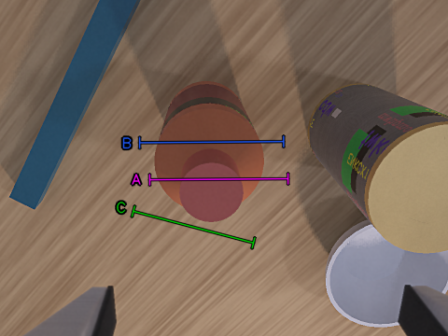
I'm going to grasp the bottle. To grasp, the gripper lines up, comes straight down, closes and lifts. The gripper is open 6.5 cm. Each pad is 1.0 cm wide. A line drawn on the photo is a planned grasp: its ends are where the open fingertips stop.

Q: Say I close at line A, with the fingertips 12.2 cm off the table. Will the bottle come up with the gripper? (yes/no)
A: yes
